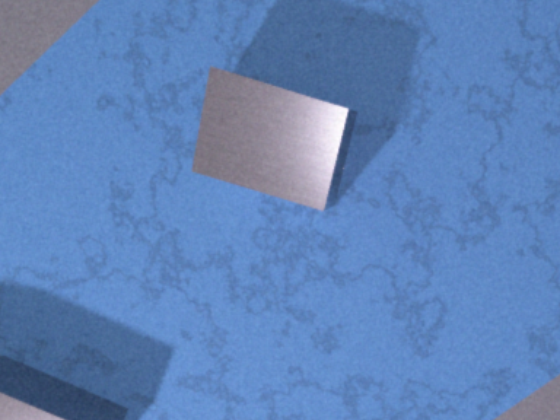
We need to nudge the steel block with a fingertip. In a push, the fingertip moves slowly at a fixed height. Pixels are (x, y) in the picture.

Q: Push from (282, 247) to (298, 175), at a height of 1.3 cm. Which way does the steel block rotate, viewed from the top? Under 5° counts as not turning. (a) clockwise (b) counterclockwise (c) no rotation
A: b
